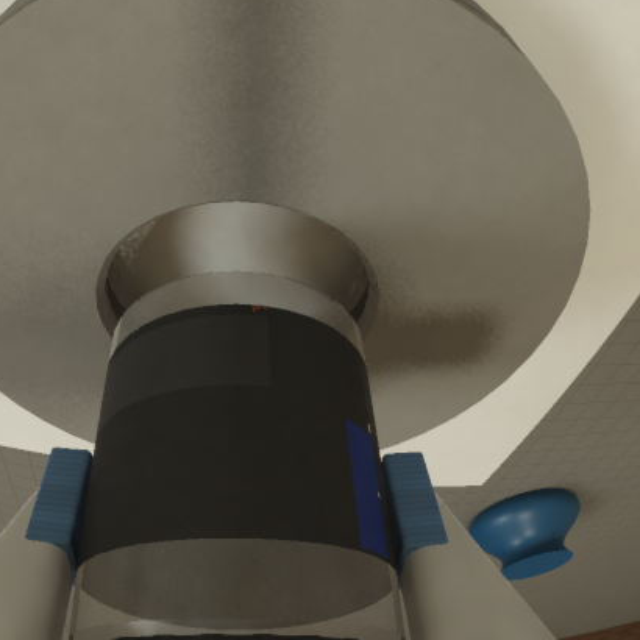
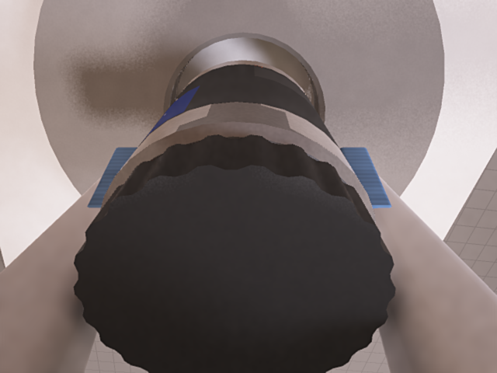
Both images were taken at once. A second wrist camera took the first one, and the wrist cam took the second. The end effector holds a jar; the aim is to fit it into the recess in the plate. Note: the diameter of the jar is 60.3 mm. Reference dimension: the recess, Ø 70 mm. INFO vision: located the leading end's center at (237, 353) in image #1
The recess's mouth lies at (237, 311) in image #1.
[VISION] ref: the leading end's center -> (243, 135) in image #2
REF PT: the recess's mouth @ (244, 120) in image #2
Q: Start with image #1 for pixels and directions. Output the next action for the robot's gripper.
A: It's lined up and straight, so guide it straight in.
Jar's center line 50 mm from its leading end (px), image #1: (236, 545)
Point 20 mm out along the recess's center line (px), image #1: (236, 373)
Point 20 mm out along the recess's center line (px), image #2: (243, 136)
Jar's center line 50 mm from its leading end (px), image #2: (240, 197)
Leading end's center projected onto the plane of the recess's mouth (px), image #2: (244, 123)
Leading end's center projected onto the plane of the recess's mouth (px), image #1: (237, 308)
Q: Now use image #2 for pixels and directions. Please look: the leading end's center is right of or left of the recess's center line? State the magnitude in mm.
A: 0 mm
